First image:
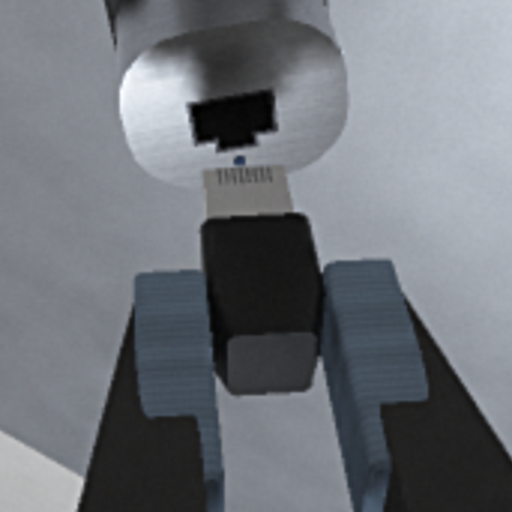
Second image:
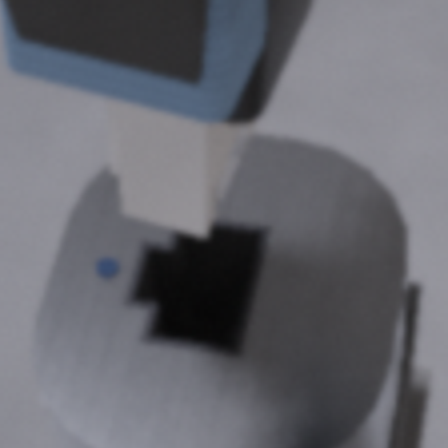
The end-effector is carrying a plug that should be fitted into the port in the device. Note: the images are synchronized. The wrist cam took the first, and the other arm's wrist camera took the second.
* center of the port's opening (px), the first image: (233, 117)
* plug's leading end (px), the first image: (242, 184)
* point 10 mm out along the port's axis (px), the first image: (240, 159)
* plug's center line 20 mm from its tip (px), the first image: (257, 280)
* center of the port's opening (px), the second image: (207, 283)
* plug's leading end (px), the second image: (190, 170)
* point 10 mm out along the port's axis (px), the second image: (200, 212)
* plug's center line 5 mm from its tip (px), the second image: (189, 129)
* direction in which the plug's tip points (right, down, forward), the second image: [-0.08, 0.53, 0.84]
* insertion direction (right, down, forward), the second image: [-0.03, 0.52, 0.85]
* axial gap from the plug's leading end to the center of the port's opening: 14.8 mm
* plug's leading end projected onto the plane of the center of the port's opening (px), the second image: (200, 278)
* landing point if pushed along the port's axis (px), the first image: (231, 121)

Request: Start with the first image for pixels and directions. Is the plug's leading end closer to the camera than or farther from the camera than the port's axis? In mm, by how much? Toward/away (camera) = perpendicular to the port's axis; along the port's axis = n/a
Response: 0.6 mm farther

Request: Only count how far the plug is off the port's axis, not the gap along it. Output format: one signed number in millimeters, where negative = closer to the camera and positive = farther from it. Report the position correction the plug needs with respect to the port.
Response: -0.6

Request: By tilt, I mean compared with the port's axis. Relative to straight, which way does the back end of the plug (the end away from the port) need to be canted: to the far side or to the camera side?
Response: Far side

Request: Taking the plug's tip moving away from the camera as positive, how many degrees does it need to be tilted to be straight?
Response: -3.0°

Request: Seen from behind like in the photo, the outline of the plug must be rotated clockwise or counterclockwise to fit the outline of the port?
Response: counterclockwise

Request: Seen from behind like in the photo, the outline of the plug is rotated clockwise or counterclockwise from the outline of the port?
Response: clockwise

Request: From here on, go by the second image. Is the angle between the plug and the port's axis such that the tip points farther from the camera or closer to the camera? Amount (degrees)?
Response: 0.3 degrees closer
